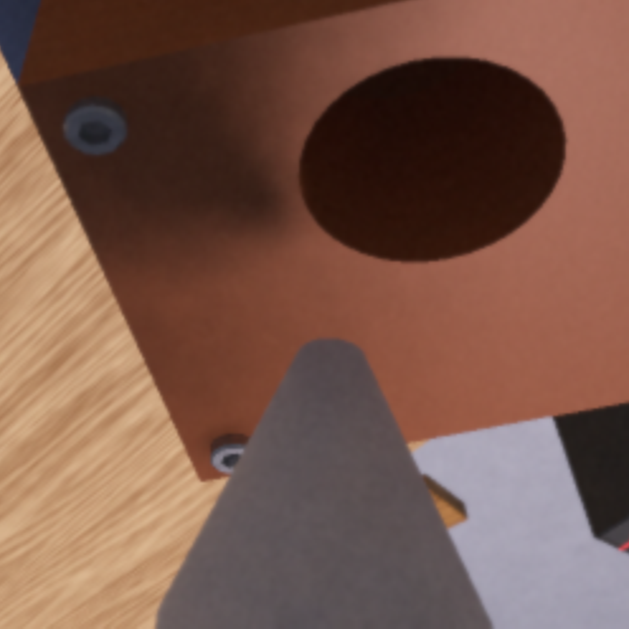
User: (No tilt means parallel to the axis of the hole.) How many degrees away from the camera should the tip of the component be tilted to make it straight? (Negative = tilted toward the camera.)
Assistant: 6.2°
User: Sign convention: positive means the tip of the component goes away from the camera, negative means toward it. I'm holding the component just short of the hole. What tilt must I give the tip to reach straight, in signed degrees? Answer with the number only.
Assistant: 6.2
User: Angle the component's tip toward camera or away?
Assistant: away
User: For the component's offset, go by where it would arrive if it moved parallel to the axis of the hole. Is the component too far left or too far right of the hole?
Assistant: left
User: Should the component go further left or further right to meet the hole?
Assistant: right
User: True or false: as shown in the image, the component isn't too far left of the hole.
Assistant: False
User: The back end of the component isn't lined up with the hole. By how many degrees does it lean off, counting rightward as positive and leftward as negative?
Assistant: -8.5°
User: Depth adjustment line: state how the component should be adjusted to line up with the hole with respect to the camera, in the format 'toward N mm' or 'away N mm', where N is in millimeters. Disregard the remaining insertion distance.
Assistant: toward 9 mm
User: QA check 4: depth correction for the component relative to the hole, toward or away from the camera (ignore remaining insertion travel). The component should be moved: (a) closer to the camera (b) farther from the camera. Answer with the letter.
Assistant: a
